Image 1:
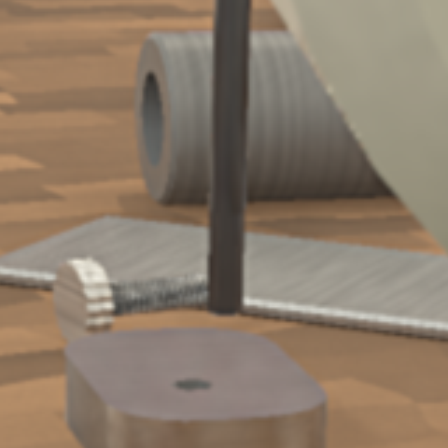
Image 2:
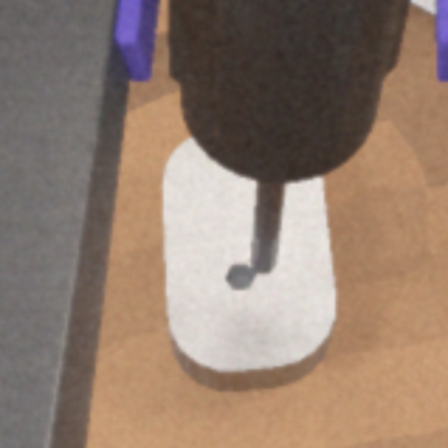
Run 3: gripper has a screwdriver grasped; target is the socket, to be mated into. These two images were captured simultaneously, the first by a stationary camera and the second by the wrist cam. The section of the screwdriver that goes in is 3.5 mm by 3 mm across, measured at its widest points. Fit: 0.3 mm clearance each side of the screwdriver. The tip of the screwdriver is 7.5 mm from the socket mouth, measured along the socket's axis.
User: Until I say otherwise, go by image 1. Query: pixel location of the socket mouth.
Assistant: (192, 384)
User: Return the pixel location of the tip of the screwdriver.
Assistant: (224, 313)
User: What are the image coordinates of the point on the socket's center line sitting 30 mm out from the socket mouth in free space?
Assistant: (191, 76)
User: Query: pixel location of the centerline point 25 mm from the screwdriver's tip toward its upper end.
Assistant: (231, 52)
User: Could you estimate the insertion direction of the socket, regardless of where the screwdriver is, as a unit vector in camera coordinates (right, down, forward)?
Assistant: [-0.04, 0.95, 0.32]
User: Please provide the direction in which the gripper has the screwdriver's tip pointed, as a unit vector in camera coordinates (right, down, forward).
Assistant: [-0.06, 0.95, 0.32]
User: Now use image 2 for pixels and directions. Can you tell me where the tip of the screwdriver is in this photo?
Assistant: (263, 264)
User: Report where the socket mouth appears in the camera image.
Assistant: (240, 276)
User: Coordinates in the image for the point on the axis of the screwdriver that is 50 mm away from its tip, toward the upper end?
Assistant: (284, 48)
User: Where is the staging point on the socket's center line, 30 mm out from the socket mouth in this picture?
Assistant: (242, 167)
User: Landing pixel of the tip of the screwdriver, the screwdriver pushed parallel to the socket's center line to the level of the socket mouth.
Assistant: (262, 288)
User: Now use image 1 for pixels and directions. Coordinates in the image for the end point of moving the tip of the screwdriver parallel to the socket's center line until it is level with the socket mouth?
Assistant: (224, 388)
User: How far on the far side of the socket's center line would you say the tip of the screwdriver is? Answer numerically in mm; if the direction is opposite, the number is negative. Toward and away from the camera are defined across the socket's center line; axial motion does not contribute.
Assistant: -1.2
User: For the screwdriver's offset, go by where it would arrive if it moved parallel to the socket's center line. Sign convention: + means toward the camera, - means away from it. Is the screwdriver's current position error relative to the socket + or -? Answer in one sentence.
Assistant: The error is +.
